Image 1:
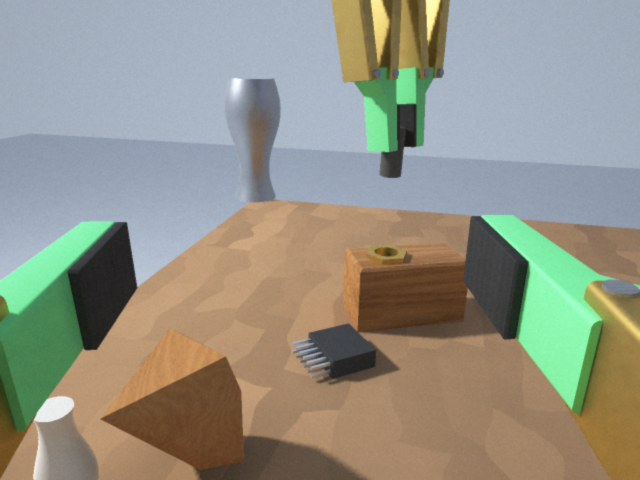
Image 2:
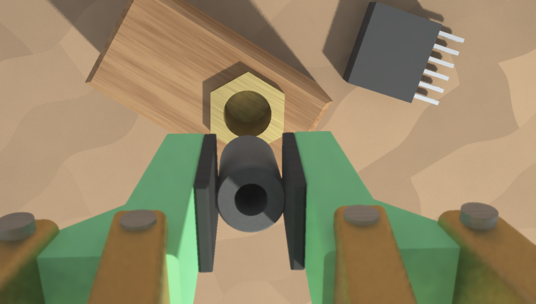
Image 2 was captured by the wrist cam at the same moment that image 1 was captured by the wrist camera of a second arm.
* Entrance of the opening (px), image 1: (386, 251)
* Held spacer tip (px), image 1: (390, 175)
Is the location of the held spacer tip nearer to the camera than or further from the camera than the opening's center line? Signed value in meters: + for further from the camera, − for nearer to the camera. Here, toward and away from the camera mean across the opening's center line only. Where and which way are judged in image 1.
+0.0008
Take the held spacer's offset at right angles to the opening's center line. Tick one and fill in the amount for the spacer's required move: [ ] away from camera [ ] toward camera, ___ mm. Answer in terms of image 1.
Toward camera, 0.8 mm
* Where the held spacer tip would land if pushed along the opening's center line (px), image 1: (385, 251)
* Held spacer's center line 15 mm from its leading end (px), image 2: (249, 179)
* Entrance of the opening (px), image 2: (247, 114)
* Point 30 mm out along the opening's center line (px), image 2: (247, 136)
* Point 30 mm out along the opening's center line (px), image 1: (389, 206)
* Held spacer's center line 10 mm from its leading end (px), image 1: (391, 158)
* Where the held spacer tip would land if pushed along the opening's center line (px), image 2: (247, 118)
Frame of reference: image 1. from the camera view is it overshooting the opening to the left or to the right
to the left
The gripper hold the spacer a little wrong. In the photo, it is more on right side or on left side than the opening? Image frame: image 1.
Left side
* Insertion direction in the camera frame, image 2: [-0.04, -0.28, 0.96]
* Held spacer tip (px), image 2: (247, 162)
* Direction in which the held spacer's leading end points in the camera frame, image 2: [-0.06, -0.23, 0.97]
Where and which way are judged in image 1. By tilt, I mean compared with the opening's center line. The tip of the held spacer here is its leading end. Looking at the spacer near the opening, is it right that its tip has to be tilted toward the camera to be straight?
Yes
